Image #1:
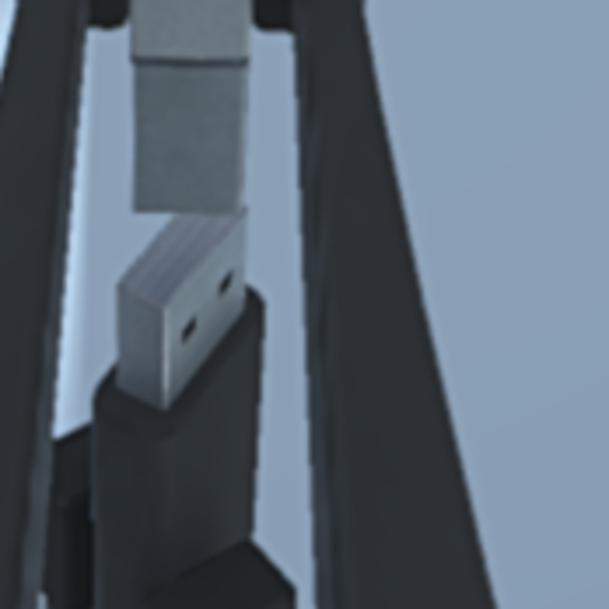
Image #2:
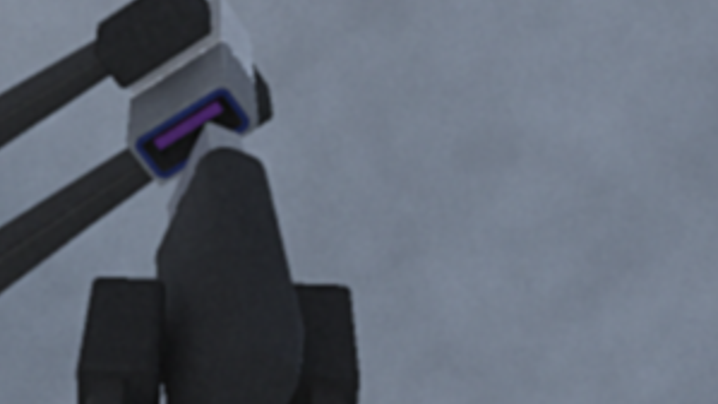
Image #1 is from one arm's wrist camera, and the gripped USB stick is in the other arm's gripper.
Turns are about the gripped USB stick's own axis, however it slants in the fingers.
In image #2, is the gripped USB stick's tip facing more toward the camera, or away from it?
away
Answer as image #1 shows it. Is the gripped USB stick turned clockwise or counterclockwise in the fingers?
counterclockwise
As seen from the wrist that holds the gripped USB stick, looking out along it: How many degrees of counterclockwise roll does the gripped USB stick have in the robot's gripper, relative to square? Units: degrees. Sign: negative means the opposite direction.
-22.7
